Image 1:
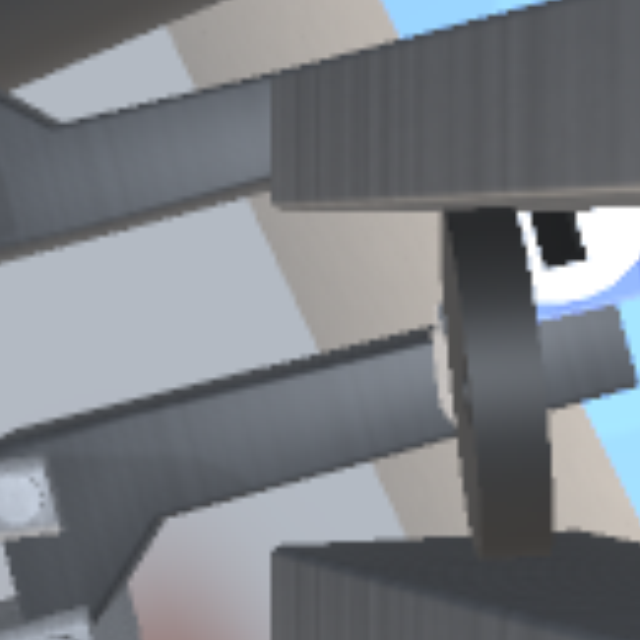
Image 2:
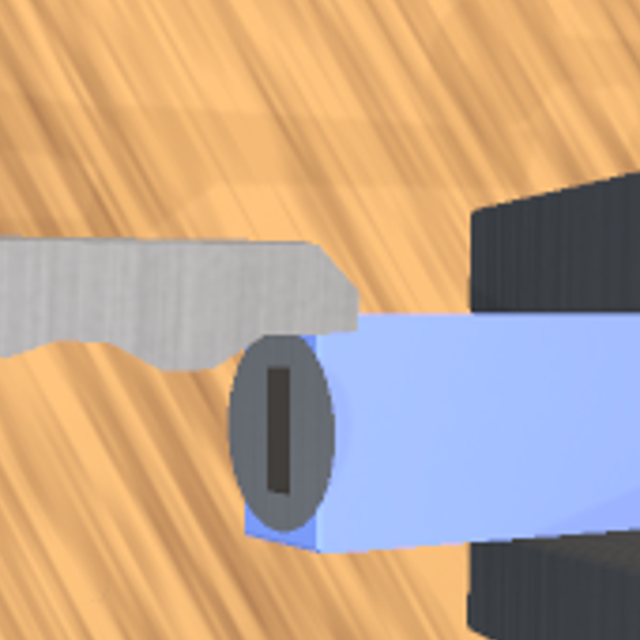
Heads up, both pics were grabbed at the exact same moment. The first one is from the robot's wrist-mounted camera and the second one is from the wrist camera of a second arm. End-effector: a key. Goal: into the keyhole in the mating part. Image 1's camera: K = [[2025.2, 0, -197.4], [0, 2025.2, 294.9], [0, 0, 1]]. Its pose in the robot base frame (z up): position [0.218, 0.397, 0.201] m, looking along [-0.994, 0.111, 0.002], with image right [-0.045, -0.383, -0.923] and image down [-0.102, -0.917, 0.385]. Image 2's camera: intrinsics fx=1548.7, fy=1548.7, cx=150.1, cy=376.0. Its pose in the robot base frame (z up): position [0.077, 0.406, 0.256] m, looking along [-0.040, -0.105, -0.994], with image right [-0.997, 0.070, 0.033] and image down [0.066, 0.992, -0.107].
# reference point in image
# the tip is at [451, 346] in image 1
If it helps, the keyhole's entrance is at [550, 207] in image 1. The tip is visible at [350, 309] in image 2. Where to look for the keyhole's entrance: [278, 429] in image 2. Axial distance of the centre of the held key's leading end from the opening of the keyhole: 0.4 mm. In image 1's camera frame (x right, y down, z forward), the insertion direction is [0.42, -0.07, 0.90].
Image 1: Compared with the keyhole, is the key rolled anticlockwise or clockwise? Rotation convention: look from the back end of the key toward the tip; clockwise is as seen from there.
clockwise

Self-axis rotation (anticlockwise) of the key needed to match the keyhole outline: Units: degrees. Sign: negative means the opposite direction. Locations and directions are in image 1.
9.3

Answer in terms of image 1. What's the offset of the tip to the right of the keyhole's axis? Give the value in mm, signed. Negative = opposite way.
-6.9

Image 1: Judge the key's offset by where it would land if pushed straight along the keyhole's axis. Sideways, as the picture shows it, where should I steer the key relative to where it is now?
Further right

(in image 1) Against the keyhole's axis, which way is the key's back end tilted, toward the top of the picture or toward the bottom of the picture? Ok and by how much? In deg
2.9° up

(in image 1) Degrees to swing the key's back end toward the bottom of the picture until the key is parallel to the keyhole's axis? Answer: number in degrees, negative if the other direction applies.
2.9

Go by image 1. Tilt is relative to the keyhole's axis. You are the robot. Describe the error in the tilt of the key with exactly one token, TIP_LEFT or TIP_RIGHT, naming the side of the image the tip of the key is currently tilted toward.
TIP_LEFT

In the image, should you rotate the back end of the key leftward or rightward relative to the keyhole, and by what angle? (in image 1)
Leftward, 10.3°

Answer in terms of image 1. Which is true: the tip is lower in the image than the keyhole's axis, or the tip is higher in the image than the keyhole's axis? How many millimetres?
10.8 mm lower

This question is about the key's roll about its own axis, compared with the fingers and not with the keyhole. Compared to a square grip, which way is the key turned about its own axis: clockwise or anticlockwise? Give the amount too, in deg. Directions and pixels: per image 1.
5.5° anticlockwise
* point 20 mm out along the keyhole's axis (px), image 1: [523, 216]
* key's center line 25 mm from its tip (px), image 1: [472, 364]
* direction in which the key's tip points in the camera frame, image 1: [0.25, -0.02, 0.97]
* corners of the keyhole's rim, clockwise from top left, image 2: [267, 366], [290, 367], [290, 495], [267, 490]
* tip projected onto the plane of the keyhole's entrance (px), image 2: [356, 309]
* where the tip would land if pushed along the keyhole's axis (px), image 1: [452, 346]

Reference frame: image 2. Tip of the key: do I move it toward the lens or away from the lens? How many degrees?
Away from the lens, 10.7°

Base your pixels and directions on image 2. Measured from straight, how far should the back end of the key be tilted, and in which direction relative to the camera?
10.7°, toward the camera
